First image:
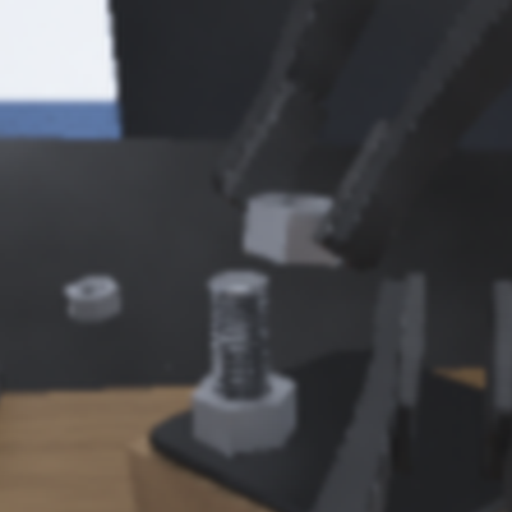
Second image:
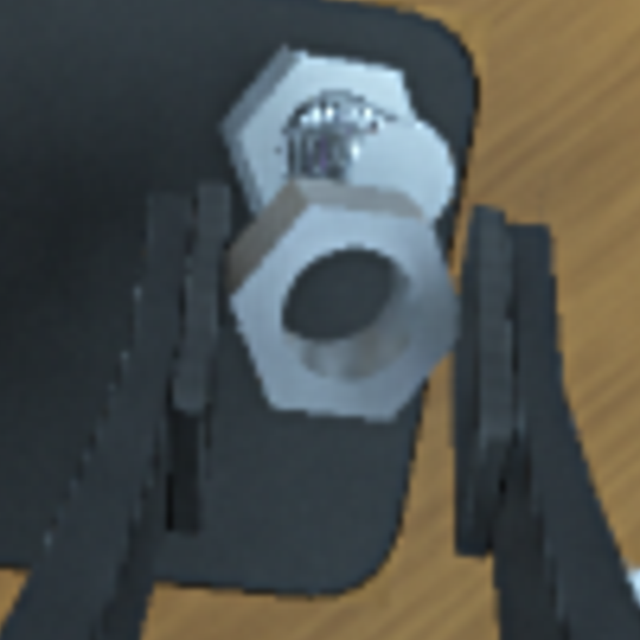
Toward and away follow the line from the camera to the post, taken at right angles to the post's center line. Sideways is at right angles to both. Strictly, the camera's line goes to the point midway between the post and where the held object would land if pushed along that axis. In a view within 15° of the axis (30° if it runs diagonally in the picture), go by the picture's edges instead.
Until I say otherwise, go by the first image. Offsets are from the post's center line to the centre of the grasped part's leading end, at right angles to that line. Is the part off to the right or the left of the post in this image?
The right

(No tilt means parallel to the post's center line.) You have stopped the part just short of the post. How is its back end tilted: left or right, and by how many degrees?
Right, 8°

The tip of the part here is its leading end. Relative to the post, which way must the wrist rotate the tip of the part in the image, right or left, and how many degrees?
Right, 8 degrees

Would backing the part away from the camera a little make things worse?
Yes

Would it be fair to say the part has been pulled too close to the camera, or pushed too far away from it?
pushed
